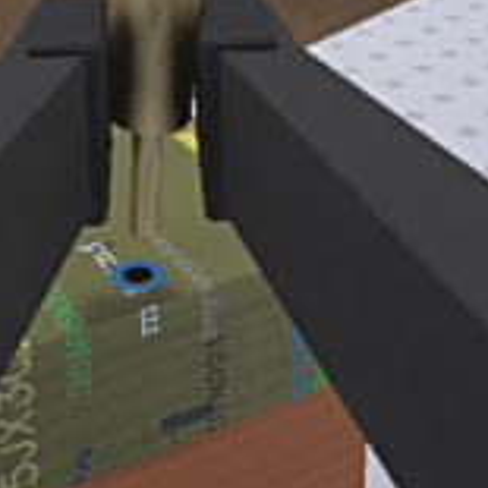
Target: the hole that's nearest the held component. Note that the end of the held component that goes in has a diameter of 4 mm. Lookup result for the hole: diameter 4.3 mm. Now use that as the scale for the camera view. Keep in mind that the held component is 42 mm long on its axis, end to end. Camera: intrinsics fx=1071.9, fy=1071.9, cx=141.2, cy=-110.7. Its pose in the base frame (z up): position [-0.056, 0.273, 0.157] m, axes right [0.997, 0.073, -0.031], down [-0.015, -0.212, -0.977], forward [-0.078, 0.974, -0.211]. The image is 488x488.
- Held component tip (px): [143, 234]
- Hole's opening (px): [137, 274]
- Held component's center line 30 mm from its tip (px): [153, 25]
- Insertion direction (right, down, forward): [0.03, 0.98, 0.21]
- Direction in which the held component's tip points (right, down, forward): [-0.04, 0.95, 0.31]
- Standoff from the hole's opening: 7 mm
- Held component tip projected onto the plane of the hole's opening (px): [145, 283]

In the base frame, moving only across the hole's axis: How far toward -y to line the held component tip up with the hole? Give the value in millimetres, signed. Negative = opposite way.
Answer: -2

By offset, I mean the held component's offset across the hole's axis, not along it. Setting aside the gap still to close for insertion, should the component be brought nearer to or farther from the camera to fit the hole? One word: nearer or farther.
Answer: farther

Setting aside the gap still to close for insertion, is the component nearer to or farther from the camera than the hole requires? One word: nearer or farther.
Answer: nearer

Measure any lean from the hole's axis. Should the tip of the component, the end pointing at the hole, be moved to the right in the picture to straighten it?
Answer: Yes

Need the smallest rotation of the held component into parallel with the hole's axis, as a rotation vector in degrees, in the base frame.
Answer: [-6, -4, 0]

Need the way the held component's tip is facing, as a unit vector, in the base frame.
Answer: [-0.08, 0.10, -0.99]

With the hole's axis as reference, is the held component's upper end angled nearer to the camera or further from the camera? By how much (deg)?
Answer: Nearer, 6 degrees
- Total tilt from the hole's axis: 7 degrees
